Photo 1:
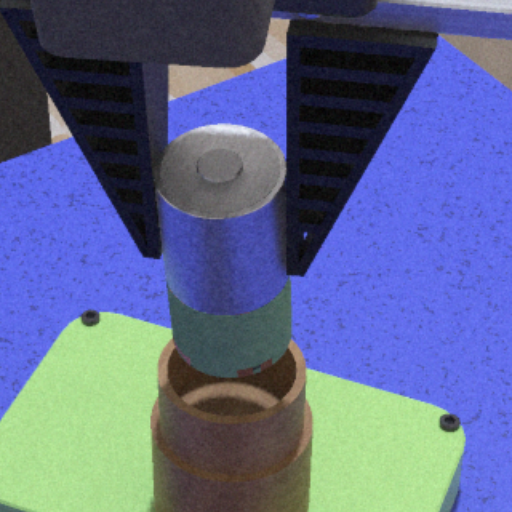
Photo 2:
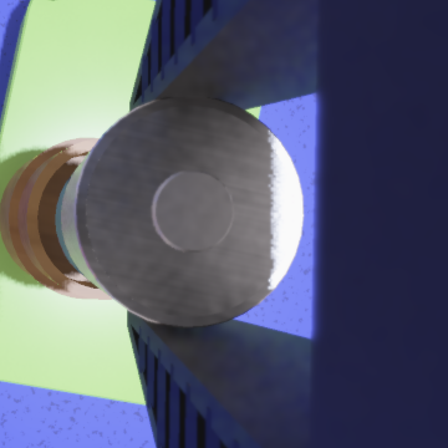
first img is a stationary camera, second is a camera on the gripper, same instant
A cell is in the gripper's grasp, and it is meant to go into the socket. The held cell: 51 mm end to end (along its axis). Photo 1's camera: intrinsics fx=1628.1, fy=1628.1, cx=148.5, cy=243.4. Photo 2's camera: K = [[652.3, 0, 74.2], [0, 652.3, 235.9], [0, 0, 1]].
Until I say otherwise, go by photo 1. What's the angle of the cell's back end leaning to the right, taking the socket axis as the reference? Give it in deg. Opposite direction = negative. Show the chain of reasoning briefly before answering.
Tip at (232,331)
50 mm back along its center line: (219,168)
If it were straight, that would be at (232,148)
The difference has a component of 12.5 px to the left
At about 5.12 px/mm, that's 12.5 / 5.12 = 2.4 mm
Its back end leans asin(2.4 / 50) = 3° that way, so its tip points to the right
=> -3
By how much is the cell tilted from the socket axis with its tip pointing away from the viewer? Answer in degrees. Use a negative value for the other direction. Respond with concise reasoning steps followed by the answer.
Tip at (232,331)
50 mm back along its center line: (219,168)
If it were straight, that would be at (232,148)
The difference has a component of 18.5 px toward the viewer
At about 3.16 px/mm, that's 18.5 / 3.16 = 5.9 mm
Its back end leans asin(5.9 / 50) = 7° that way, so its tip points away from the viewer
=> 7
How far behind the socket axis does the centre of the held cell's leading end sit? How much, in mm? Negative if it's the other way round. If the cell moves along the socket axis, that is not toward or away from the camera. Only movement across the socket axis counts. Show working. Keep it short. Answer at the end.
Photo 1: tip at (232,331), socket at (231,368)
Photo 2: tip at (124,220), socket at (107,219)
Let g be the gap along the axis, d the offset away from photo 1's camera, and s the offset to the right in photo 1
s ≈ 0.1 mm
In photo 1 it looks 8.1 mm out along the axis: 0.7 g + 0.71 d = 8.1
In photo 2 it looks 3.2 mm out along the axis: 0.24 g + 0.95 d + 0.2 s = 3.2
Solving: g = 11.0 mm, d = 0.6 mm
=> 0.6
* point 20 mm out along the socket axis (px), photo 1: (231,302)
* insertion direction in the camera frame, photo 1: [0.03, 0.75, 0.66]
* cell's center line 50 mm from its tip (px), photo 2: (191,211)
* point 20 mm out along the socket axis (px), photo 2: (135,220)
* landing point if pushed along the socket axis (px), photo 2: (110,219)
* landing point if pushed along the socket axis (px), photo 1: (232,366)
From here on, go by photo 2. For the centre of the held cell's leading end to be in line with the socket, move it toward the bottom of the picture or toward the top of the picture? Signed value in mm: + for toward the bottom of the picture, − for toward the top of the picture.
0.0
